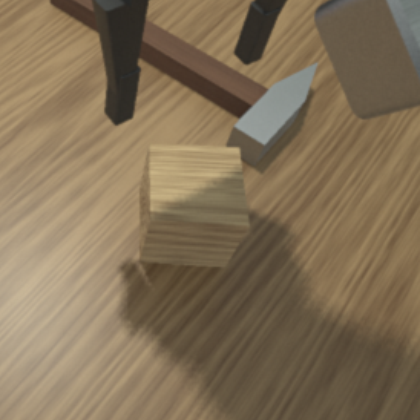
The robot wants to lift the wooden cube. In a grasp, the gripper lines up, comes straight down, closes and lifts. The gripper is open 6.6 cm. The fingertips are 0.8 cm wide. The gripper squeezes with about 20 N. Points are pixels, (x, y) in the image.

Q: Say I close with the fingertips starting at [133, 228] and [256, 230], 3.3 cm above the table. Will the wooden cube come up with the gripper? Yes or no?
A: Yes
